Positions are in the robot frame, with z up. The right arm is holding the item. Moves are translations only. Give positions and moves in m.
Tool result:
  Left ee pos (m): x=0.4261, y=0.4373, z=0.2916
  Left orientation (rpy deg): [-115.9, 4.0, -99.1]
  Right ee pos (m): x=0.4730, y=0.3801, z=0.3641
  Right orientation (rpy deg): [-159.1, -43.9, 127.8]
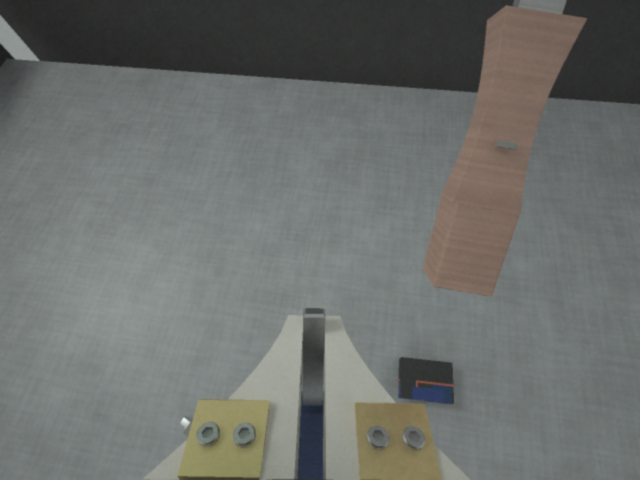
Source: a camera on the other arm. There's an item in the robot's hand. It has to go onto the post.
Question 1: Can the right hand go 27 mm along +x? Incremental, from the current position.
x=0.0270, y=0.0000, z=0.0000
